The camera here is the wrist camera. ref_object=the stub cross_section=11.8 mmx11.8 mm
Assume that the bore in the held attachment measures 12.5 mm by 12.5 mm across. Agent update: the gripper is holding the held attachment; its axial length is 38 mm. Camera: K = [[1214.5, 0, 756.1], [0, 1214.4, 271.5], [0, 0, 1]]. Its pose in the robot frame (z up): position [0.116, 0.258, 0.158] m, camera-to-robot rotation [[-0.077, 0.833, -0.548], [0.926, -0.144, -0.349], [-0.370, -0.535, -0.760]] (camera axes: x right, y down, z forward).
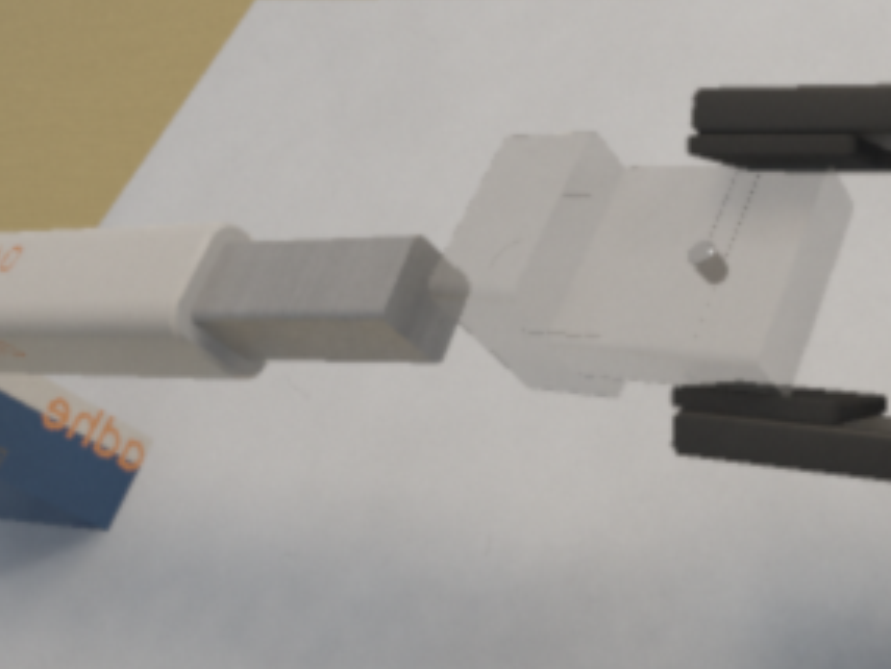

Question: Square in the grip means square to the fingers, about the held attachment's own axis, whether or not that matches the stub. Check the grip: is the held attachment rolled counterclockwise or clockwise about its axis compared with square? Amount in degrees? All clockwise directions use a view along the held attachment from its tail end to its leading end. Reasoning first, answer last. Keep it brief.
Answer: Across its leading end, its midline runs from (480, 345) to (558, 187)
Square in the fingers, that would run from (514, 359) to (526, 168)
So it's rolled about 32° clockwise
So: Clockwise, 32 deg
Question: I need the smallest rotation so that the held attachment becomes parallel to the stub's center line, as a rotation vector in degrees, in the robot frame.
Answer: [-3, 0, 6]
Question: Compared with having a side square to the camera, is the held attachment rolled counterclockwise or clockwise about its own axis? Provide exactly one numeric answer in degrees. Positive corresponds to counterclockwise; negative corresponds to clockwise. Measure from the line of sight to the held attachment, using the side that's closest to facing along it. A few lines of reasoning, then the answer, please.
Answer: Across its leading end, its midline runs from (480, 345) to (558, 187)
Square to the camera, that would run from (515, 359) to (525, 168)
So it's rolled about 32° clockwise
So: -32
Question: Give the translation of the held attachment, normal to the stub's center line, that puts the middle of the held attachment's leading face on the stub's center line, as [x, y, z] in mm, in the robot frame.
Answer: [5.6, -0.8, 1.3]
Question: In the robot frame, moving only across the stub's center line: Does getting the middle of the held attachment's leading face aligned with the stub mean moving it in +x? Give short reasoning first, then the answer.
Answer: Move down in the image ≈ 4.0 mm, along [0.83, -0.13, -0.54]
Move away from the camera ≈ -4.2 mm, along [-0.53, 0.08, -0.84]
x: 4.0 × 0.83 + -4.2 × -0.53 = 5.5 mm
So: Yes
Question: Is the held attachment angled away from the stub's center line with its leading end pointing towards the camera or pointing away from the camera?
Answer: Away
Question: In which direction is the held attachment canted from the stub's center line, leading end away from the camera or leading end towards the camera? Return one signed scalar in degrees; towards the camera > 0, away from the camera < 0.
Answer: -5
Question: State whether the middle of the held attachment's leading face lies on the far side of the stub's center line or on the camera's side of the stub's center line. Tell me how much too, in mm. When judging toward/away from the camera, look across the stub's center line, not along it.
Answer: Far side, 4.2 mm
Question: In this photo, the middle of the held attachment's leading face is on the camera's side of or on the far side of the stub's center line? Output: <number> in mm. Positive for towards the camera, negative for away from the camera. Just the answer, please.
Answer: -4.2
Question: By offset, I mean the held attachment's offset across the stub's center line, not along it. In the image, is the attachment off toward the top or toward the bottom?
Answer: Top
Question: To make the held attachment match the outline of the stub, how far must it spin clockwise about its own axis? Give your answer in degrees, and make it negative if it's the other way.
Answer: -2
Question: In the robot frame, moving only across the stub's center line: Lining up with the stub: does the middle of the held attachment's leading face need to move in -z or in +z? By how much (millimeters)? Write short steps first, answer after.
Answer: Move down in the image ≈ 4.0 mm, along [0.83, -0.13, -0.54]
Move away from the camera ≈ -4.2 mm, along [-0.53, 0.08, -0.84]
z: 4.0 × -0.54 + -4.2 × -0.84 = 1.4 mm
So: +z, 1.4 mm
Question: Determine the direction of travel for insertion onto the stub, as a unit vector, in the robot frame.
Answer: [-0.15, -0.99, 0.00]
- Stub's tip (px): (429, 299)
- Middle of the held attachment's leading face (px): (520, 263)
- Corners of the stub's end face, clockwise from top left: (417, 229), (473, 283), (440, 368), (380, 318)
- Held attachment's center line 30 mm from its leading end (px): (739, 275)
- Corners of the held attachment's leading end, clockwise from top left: (507, 128), (603, 241), (533, 393), (421, 290)
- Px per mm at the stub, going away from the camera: 5.7
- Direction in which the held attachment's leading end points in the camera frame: [-0.86, -0.04, 0.51]
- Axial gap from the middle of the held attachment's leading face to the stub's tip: 10.1 mm
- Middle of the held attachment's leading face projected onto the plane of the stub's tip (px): (452, 265)
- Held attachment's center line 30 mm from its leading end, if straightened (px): (752, 257)
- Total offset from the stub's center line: 5.8 mm
